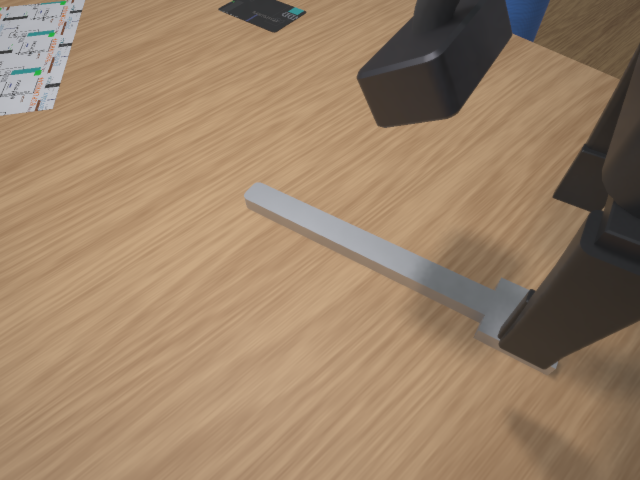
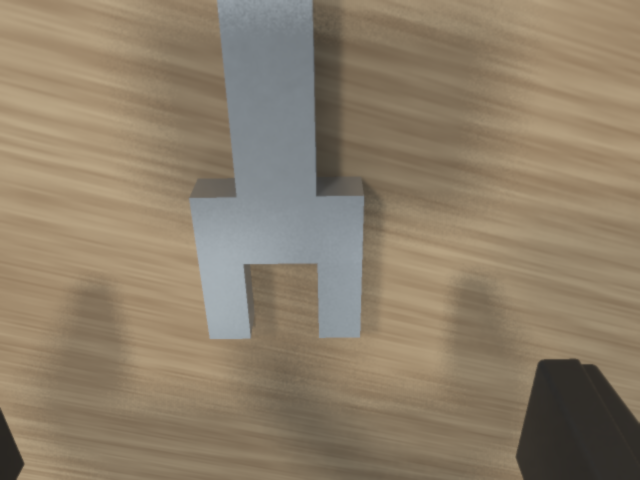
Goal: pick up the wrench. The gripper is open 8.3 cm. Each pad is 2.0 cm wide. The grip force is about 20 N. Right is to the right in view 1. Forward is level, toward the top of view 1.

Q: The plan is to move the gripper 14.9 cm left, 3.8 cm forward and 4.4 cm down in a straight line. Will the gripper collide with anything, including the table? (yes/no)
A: no
